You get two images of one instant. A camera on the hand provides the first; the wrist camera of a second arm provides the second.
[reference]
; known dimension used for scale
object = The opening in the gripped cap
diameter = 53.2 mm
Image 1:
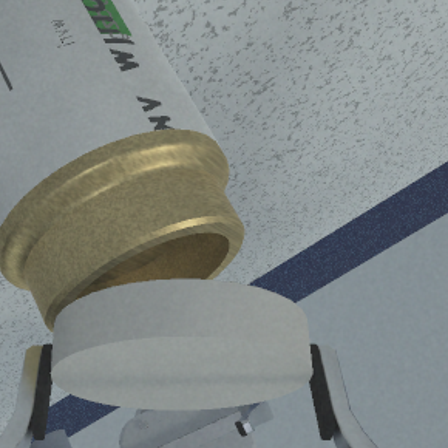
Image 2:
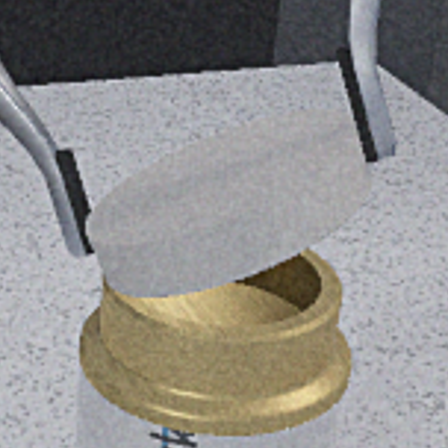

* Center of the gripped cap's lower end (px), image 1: (180, 330)
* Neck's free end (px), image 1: (149, 285)
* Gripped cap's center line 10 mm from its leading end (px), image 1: (180, 372)
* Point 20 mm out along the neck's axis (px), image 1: (188, 360)
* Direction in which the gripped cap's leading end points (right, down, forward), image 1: [0.00, -0.92, 0.40]
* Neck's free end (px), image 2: (222, 275)
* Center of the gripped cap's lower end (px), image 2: (236, 226)
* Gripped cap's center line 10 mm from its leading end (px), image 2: (219, 181)
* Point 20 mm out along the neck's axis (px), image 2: (232, 187)
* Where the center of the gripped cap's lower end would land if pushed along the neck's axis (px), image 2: (230, 280)
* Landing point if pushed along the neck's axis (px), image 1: (156, 285)
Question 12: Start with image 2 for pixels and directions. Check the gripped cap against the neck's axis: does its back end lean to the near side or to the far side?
Far side
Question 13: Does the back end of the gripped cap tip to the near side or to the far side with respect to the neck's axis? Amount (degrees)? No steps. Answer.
5 degrees to the far side
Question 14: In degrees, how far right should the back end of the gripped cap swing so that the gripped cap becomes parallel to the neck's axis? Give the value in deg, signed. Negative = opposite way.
+26
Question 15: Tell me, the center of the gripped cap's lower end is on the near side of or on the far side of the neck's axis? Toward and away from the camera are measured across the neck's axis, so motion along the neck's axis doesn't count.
Near side
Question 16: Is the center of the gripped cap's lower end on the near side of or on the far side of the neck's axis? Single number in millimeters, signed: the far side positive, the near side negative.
-2.0
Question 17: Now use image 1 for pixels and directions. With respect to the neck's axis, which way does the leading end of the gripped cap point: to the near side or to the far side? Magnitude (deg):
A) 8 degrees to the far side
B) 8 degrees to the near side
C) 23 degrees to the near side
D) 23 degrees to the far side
A
